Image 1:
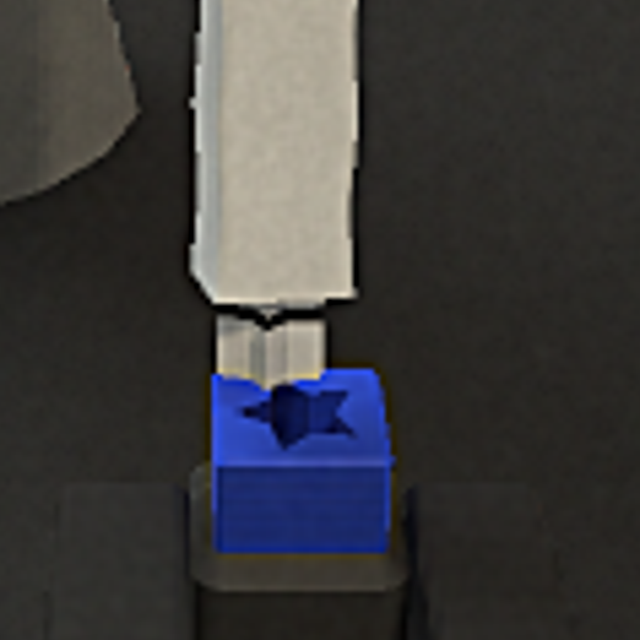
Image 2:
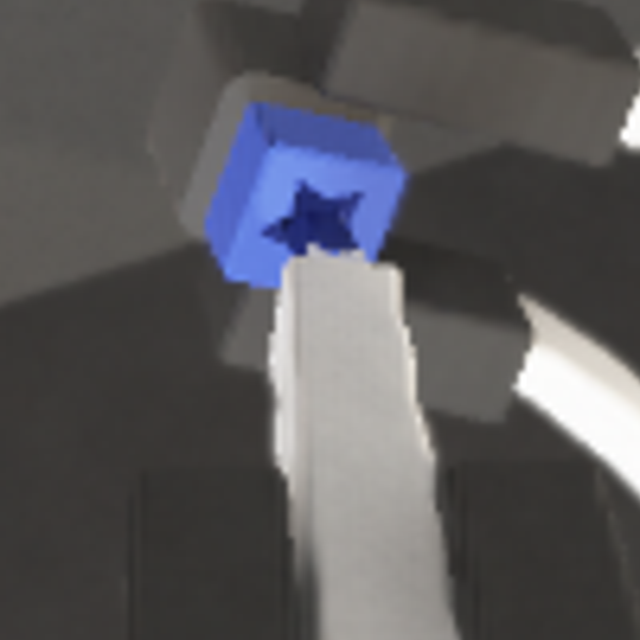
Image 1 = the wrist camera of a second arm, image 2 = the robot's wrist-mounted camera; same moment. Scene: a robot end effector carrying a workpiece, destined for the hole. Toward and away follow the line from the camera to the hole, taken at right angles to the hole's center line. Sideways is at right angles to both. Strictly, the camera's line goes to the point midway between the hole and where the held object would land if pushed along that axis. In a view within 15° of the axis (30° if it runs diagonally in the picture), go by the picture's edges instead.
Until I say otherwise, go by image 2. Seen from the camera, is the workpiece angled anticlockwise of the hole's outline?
Yes

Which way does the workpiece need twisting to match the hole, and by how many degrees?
Clockwise, 11°

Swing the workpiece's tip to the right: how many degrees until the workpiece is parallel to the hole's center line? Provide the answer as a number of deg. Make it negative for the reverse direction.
-9

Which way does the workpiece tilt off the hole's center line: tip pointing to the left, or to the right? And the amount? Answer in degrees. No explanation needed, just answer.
right, 9°

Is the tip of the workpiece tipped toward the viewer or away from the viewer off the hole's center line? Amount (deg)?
away, 9°

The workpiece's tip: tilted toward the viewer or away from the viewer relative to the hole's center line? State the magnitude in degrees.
away, 9°

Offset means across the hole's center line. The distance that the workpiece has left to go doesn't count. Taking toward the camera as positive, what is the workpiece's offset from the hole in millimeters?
-2.0 mm

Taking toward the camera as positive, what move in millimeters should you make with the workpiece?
2.0 mm
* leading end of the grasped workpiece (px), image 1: (269, 372)
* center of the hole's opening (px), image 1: (299, 412)
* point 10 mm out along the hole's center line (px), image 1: (302, 281)
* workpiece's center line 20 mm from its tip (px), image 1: (275, 69)
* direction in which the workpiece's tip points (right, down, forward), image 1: [0.00, 0.98, 0.20]
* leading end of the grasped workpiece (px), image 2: (329, 279)
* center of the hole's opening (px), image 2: (315, 227)
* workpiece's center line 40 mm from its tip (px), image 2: (368, 602)
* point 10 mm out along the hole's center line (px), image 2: (352, 299)
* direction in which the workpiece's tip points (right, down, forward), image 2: [0.00, -0.31, 0.95]
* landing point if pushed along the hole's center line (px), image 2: (316, 253)
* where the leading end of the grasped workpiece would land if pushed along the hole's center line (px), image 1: (269, 419)
